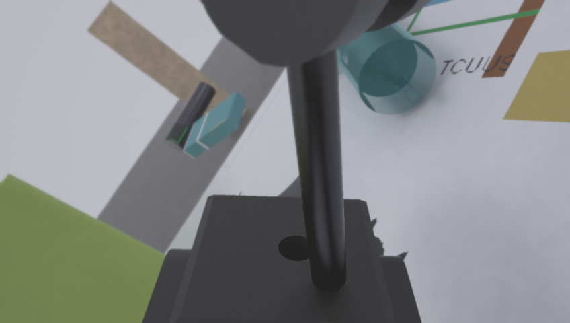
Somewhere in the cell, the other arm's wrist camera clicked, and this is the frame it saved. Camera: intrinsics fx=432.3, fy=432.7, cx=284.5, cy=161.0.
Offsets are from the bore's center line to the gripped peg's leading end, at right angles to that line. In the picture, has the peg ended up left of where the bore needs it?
No
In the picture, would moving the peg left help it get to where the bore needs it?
Yes
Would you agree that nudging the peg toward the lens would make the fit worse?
Yes
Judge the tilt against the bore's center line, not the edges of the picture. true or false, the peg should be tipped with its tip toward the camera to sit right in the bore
true
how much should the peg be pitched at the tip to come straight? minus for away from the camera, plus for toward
+9°
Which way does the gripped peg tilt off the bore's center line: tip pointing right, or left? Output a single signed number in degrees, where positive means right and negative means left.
+7
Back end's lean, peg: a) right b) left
b
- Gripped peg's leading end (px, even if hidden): [329, 280]
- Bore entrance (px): [296, 247]
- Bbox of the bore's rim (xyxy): [278, 235, 315, 260]
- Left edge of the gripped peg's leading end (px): [316, 279]
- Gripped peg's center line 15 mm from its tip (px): [321, 184]
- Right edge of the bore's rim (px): [315, 249]
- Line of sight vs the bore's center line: 48°
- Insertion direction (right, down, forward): [-0.02, 0.86, 0.51]
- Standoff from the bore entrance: 0 mm
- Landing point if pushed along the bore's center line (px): [328, 282]
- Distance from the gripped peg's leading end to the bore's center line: 7 mm
